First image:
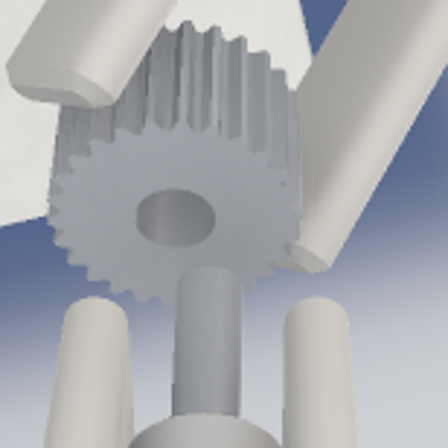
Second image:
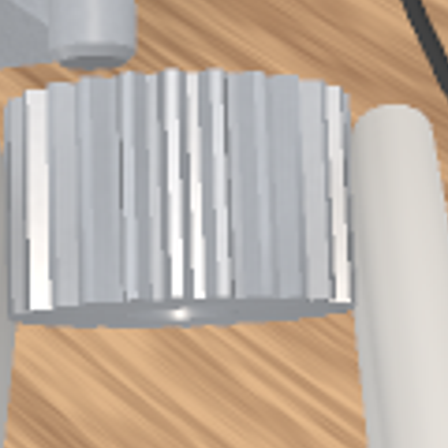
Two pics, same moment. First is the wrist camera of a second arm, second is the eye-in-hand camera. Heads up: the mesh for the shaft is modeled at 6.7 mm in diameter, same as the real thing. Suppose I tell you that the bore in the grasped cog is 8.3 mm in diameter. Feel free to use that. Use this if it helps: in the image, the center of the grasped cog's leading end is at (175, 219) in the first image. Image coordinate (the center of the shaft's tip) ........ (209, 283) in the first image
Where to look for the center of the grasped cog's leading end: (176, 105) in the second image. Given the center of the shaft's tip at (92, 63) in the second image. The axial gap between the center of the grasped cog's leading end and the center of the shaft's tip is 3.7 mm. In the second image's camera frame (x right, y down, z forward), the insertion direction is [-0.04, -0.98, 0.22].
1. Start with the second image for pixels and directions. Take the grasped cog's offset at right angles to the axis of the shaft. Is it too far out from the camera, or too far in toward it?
Too far in toward the camera, 1 mm.
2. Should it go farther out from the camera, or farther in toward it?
Farther out from the camera, 1 mm.
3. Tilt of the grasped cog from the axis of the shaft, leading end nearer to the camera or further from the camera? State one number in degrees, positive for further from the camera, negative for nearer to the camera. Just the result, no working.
0
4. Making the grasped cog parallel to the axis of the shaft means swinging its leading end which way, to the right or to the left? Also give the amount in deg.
0 deg
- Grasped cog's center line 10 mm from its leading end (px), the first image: (178, 152)
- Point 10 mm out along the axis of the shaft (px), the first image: (211, 214)
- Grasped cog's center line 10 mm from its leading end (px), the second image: (180, 238)
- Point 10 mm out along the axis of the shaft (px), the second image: (95, 193)
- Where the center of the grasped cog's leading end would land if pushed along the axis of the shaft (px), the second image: (175, 56)
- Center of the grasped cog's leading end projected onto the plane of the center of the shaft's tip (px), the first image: (173, 245)
